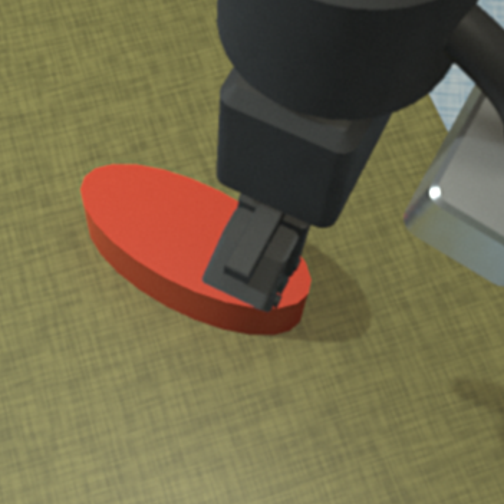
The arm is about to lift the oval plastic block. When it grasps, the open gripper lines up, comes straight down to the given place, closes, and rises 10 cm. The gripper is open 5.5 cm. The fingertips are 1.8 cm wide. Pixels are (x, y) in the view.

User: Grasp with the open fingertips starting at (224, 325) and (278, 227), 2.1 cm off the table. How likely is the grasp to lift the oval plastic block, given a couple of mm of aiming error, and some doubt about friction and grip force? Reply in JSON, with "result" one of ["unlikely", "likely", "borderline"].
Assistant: {"result": "likely"}
